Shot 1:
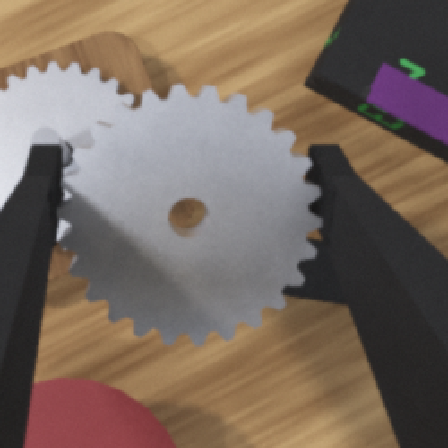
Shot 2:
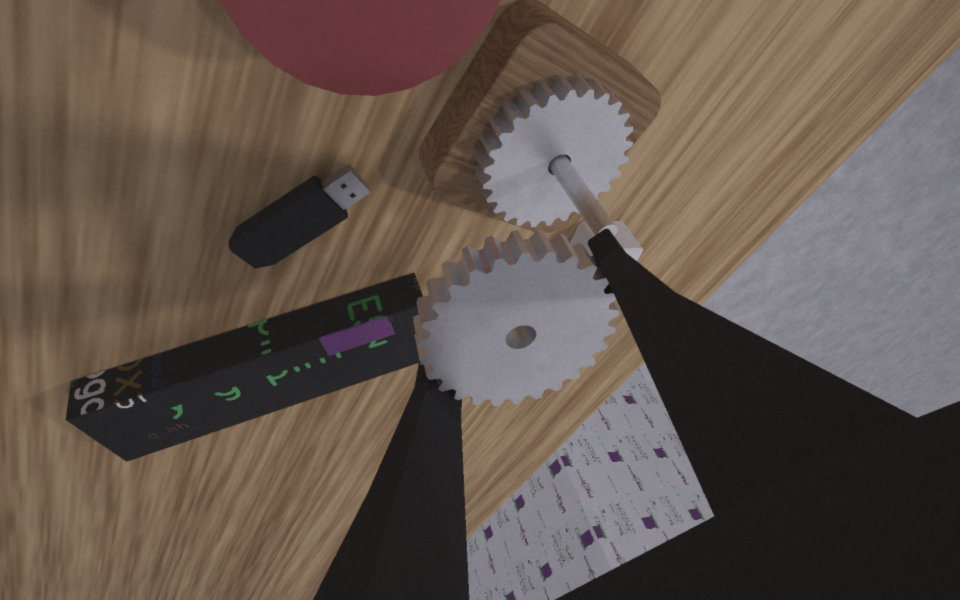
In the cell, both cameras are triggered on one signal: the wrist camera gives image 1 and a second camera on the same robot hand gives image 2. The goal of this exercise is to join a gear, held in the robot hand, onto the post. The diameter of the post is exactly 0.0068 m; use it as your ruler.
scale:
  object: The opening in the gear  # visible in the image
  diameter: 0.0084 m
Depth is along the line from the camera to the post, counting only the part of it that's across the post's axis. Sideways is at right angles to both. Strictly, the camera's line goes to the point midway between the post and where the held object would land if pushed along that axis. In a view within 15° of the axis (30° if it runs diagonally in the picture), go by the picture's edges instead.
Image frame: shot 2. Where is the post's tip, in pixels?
(607, 233)

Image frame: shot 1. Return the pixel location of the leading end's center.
(186, 209)

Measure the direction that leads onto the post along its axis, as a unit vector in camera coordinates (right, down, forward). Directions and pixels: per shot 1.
[0.00, 0.10, 1.00]

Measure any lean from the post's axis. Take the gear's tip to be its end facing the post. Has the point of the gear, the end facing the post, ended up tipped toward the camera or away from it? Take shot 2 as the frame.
Away from it

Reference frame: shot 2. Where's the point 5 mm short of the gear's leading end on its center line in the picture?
(516, 325)

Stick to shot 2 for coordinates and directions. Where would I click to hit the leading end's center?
(511, 313)

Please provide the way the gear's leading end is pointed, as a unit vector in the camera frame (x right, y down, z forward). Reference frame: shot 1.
[0.01, -0.10, 0.99]

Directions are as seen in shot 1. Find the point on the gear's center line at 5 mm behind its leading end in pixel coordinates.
(187, 213)

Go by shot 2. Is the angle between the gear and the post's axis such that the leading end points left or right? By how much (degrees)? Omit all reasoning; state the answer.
right, 1°

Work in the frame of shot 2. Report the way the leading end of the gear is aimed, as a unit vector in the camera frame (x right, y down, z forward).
[-0.22, -0.63, 0.75]

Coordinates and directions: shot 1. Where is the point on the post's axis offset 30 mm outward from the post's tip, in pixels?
(28, 123)

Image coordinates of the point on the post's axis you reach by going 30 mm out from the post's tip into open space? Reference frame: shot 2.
(658, 307)

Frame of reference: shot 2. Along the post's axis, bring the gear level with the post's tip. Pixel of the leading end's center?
(492, 272)

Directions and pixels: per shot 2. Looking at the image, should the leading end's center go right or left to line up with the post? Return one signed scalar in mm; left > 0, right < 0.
-35

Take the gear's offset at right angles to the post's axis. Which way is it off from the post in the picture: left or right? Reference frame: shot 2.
Left

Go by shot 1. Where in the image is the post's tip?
(45, 140)

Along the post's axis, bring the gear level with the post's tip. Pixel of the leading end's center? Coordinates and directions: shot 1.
(181, 211)

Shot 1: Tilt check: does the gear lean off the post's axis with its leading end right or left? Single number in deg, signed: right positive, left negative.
0

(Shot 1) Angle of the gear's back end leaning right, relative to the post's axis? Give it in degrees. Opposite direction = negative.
0
